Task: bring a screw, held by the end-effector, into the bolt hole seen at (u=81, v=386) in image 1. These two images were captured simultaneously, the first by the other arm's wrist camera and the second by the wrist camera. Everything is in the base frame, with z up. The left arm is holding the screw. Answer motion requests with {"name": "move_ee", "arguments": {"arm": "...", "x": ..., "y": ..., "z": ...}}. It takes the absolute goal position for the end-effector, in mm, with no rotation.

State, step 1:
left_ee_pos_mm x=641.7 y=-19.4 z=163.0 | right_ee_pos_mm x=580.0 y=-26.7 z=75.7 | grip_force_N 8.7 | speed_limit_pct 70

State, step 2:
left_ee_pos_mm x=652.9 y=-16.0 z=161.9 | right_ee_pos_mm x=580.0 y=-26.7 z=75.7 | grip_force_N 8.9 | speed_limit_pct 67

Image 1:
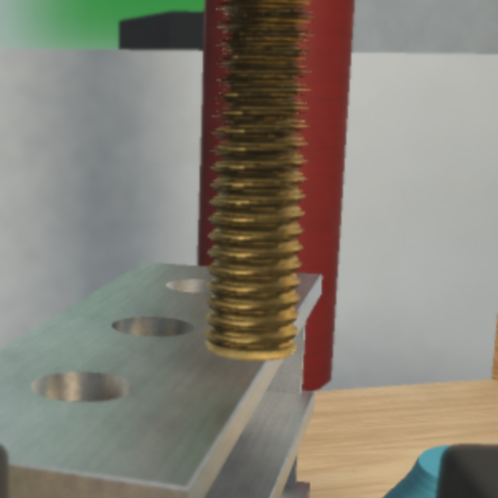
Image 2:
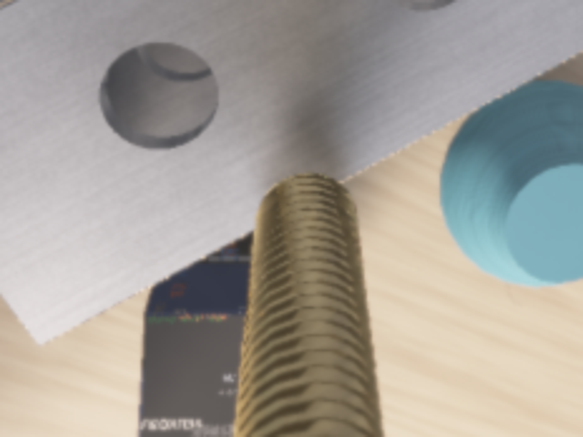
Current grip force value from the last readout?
8.9 N
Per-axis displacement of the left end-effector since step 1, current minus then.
x=11.2 y=3.4 z=-1.1
